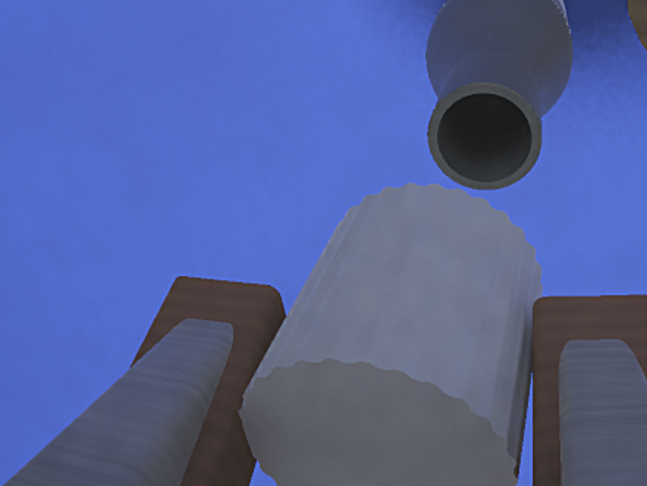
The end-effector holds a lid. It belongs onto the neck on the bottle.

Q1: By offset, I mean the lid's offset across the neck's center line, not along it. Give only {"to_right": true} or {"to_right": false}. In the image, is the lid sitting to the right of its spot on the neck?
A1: {"to_right": false}
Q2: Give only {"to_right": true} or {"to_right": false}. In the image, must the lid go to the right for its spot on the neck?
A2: {"to_right": true}
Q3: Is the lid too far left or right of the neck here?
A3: left
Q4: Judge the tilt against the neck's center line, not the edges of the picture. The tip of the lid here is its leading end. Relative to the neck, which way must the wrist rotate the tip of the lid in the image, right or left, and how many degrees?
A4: Left, 3.2 degrees
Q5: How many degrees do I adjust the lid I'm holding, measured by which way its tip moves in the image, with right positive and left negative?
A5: -3.2°
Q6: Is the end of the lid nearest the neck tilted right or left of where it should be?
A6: right
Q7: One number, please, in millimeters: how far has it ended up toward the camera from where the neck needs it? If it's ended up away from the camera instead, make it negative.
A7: -5.7 mm
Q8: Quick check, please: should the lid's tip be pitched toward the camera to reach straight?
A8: No
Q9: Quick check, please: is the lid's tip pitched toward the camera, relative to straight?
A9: Yes
